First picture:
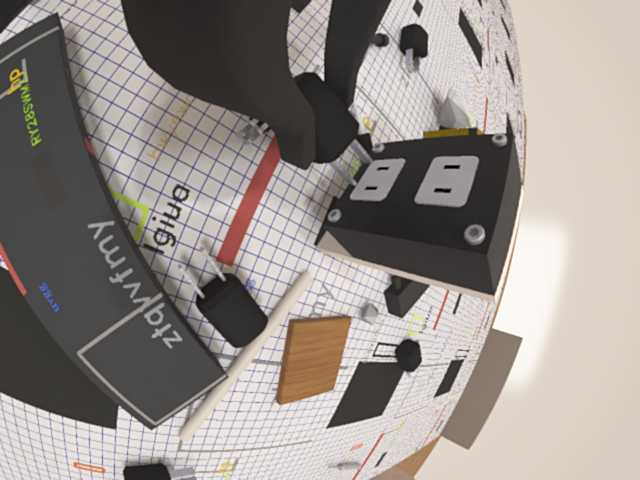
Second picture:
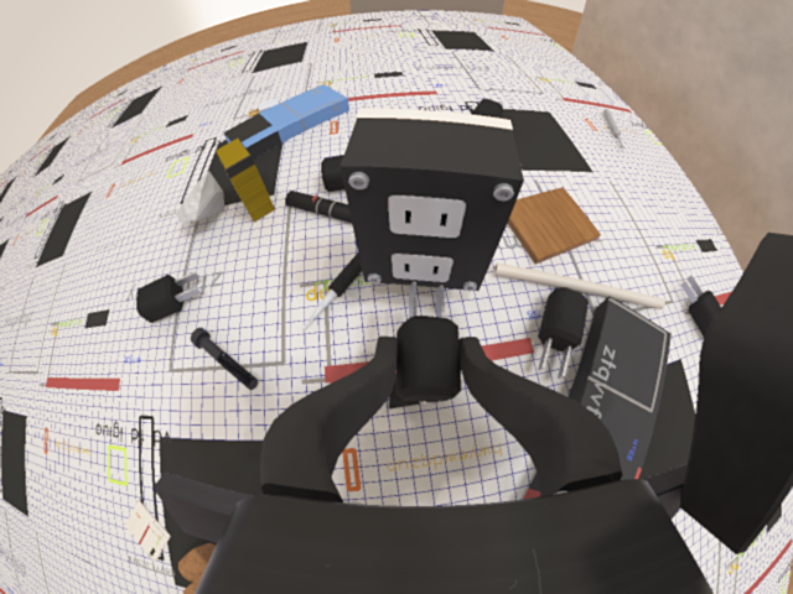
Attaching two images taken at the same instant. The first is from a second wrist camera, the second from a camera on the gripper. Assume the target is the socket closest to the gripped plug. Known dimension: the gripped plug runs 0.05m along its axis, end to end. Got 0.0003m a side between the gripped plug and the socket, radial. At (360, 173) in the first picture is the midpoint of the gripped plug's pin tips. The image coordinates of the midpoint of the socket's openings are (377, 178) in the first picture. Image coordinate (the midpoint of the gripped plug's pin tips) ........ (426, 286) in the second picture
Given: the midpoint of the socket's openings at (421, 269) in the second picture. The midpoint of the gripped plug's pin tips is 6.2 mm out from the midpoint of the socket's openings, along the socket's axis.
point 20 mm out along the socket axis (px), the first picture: (354, 145)
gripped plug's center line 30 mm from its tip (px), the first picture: (318, 125)
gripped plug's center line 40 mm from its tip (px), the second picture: (428, 374)
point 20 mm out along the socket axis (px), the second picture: (418, 310)
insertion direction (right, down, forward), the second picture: [0.10, -0.89, 0.44]
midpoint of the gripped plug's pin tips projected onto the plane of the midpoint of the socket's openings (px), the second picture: (426, 274)
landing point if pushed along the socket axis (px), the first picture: (367, 182)
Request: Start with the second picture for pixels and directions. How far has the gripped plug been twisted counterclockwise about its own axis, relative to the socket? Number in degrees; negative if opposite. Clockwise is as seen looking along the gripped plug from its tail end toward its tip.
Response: -15
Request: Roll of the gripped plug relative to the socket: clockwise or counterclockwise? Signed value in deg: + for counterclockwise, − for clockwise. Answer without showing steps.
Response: -15
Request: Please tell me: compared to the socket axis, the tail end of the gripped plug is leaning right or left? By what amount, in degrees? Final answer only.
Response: right, 5 deg
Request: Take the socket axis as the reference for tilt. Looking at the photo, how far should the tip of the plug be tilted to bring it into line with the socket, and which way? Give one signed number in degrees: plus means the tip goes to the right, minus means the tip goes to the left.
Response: 5°
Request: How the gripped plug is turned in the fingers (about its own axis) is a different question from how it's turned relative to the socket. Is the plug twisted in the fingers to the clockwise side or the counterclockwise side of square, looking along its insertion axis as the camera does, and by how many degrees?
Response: the clockwise side, 15 degrees
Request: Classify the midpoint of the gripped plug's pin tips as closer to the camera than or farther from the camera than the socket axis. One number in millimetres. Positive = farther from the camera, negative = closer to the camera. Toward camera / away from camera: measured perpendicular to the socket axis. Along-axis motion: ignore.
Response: 4
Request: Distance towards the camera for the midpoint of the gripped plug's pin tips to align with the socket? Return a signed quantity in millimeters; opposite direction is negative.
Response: 4
